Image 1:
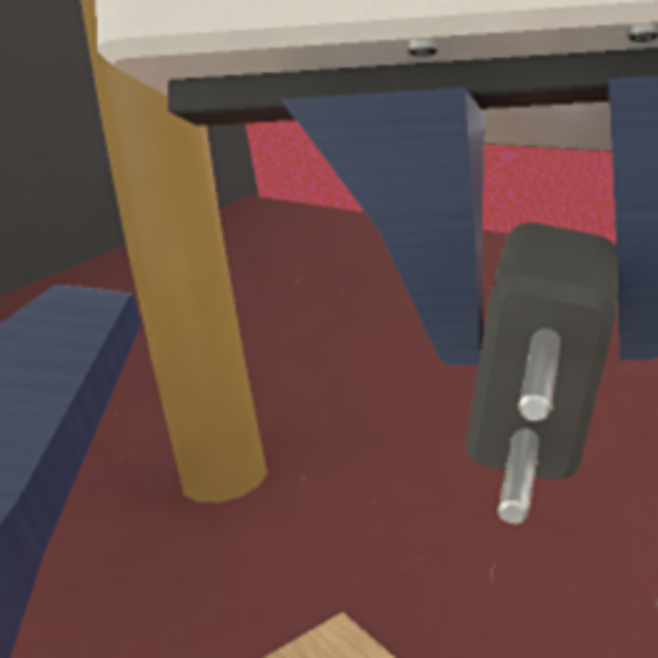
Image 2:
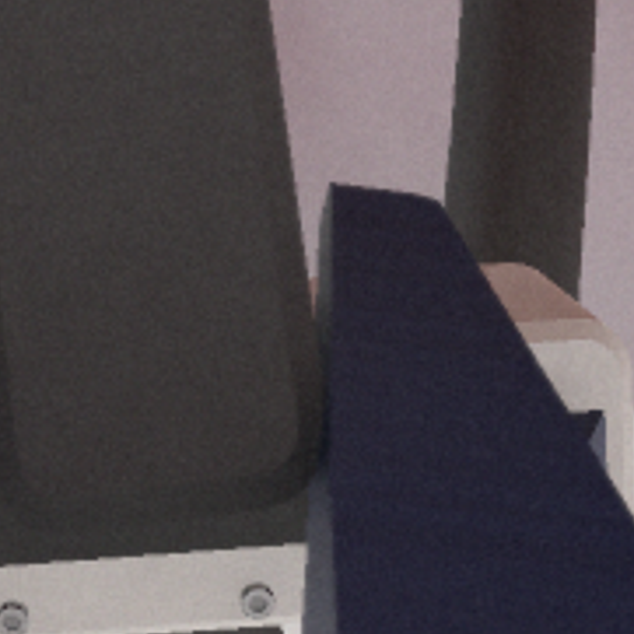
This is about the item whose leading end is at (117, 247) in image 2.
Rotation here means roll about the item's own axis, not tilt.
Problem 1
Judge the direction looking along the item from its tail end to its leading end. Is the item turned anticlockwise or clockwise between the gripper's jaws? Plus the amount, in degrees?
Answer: anticlockwise, 14°

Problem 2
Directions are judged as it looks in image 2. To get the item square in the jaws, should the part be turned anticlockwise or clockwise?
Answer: clockwise
